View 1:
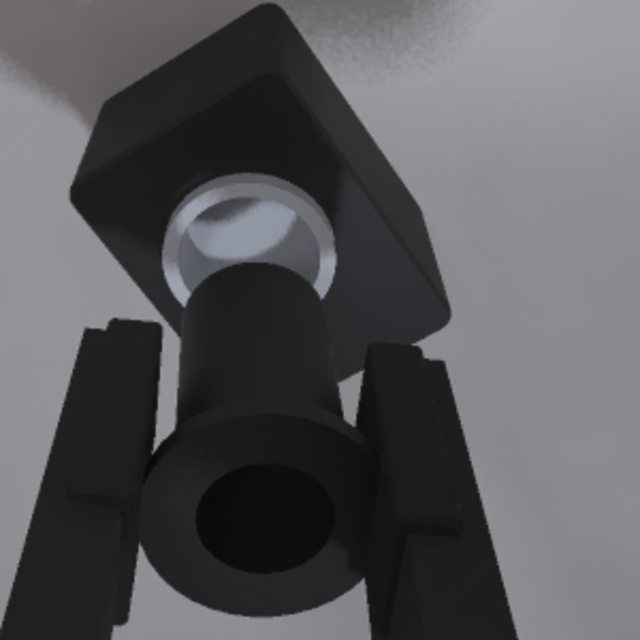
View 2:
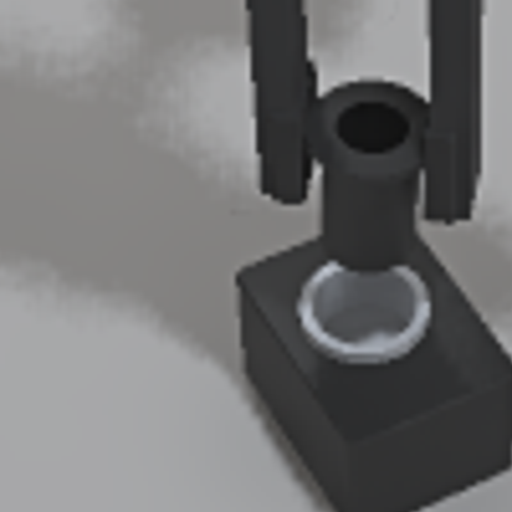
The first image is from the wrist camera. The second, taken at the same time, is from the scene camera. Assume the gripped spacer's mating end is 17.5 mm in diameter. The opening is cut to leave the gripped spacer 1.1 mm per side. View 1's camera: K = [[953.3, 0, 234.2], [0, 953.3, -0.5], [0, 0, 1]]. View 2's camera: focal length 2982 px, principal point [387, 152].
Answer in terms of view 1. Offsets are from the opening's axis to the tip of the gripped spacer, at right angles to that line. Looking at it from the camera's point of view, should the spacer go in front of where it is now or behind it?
behind
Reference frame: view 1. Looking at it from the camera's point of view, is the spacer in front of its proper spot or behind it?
front
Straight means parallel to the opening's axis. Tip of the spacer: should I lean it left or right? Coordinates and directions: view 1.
Right.
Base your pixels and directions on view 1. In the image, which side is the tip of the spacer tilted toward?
Left
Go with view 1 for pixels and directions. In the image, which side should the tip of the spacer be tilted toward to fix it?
Right
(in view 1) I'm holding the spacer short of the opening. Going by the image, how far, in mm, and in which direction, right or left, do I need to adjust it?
0.9 mm, left
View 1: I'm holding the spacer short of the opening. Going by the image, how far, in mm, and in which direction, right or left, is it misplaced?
0.9 mm, right
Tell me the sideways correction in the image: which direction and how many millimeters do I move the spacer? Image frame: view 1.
Left, 0.9 mm
